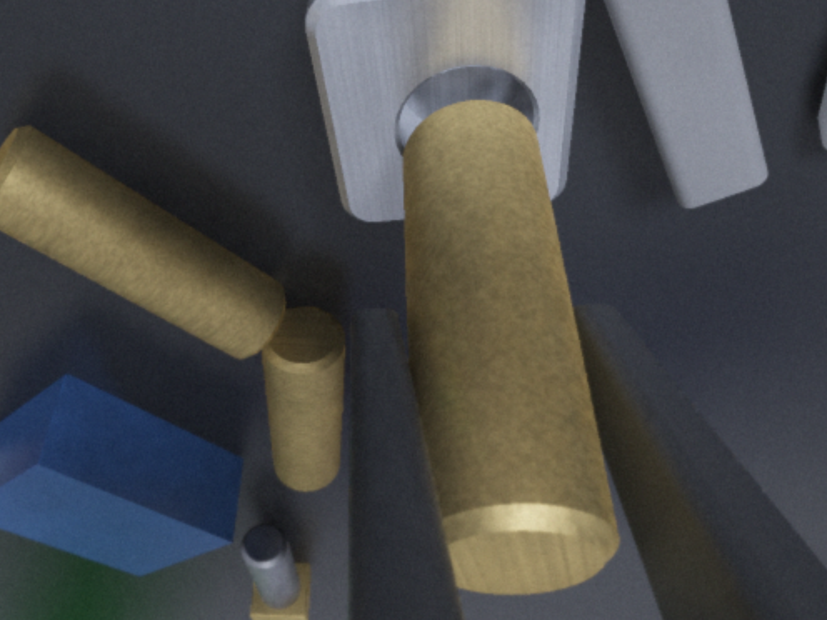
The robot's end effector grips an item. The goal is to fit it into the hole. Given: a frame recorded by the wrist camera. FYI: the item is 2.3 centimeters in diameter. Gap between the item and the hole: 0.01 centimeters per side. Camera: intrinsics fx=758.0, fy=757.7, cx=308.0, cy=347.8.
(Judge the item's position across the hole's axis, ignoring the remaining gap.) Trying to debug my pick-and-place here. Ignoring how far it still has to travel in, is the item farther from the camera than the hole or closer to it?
Farther
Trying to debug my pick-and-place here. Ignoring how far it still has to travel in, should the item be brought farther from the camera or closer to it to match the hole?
Closer
